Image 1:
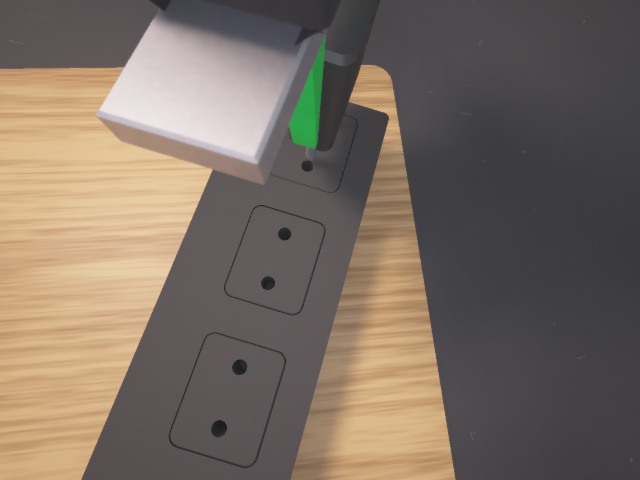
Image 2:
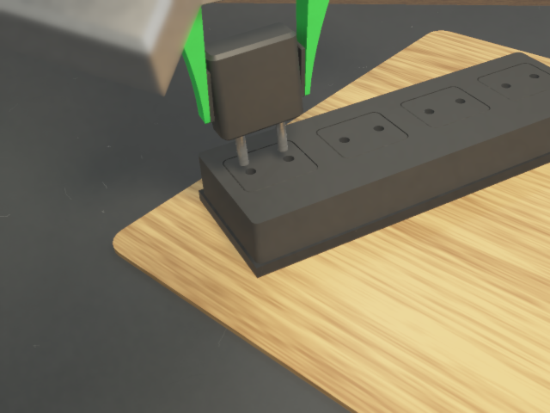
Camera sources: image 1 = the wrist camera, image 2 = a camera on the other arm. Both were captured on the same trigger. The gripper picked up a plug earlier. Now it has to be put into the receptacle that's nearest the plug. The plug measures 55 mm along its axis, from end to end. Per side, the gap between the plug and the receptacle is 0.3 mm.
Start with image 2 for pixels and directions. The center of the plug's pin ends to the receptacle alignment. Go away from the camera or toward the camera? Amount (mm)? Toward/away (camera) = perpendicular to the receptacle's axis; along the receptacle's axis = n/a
away, 0.3 mm
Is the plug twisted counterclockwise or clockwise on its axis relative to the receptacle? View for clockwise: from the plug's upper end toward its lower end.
clockwise
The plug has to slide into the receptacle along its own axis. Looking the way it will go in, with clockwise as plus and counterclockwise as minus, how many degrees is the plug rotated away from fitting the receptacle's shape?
+2°
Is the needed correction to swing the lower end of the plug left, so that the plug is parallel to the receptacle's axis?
yes
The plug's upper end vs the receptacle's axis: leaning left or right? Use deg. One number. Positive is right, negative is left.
-3
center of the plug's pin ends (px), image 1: (318, 134)
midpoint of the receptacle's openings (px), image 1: (314, 145)
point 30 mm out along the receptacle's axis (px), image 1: (320, 95)
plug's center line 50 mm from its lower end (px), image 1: (340, 16)
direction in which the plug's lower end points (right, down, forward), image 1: [-0.11, 0.30, 0.95]
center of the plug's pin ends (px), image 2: (263, 157)
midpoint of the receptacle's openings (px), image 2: (269, 165)
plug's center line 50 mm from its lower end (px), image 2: (249, 51)
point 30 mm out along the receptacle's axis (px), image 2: (265, 105)
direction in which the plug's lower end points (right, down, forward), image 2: [0.11, 0.78, 0.61]
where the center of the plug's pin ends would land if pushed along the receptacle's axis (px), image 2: (264, 165)
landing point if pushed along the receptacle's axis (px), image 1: (317, 141)
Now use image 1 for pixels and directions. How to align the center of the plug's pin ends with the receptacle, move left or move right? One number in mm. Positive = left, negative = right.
1.2
